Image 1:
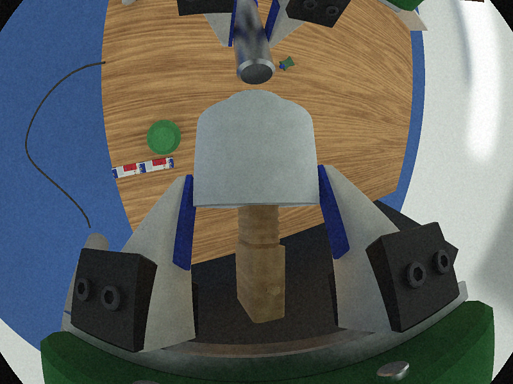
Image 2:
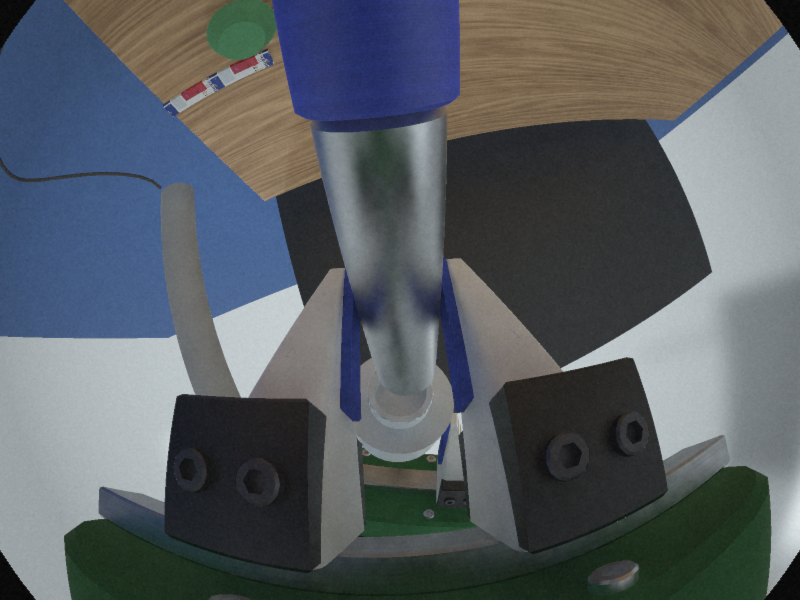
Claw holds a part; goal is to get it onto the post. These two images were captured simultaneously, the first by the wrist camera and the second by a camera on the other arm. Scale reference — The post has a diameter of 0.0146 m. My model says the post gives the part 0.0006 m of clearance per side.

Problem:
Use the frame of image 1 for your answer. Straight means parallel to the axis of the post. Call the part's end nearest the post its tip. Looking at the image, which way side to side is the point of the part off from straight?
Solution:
Right

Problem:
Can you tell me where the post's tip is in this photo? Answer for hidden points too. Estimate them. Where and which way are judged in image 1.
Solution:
(256, 74)

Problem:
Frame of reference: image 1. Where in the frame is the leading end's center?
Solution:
(254, 106)

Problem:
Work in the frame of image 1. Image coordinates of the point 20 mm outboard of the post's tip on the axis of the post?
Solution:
(264, 119)

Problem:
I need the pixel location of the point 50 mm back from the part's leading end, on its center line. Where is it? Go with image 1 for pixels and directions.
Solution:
(257, 265)

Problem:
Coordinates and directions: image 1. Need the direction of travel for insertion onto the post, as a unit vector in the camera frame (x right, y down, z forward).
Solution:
[-0.12, -0.98, 0.13]

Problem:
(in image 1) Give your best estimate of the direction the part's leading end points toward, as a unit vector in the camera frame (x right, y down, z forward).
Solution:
[-0.02, -0.99, 0.12]

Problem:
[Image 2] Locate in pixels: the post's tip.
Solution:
(406, 370)

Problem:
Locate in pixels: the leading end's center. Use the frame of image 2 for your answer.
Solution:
(400, 391)

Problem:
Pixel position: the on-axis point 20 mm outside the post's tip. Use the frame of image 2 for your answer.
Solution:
(409, 397)

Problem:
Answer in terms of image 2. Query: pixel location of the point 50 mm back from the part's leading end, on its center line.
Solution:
(396, 427)

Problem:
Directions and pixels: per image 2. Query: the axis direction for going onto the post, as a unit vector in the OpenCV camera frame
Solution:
[-0.07, -0.63, -0.77]

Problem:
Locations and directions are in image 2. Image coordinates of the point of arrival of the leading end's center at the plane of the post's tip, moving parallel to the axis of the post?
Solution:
(396, 370)

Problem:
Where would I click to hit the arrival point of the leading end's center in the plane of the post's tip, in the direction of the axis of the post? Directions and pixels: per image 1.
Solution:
(249, 75)

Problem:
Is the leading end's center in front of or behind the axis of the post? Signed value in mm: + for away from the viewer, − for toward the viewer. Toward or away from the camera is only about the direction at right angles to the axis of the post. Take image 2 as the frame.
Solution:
+0.6

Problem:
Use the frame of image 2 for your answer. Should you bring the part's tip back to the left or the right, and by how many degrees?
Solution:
The left, 5.5°

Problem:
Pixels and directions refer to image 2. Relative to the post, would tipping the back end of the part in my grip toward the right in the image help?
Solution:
Yes

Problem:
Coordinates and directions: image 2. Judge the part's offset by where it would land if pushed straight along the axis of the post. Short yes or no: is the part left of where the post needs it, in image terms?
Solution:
Yes

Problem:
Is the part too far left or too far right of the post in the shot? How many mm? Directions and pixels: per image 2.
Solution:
Left, 2.4 mm
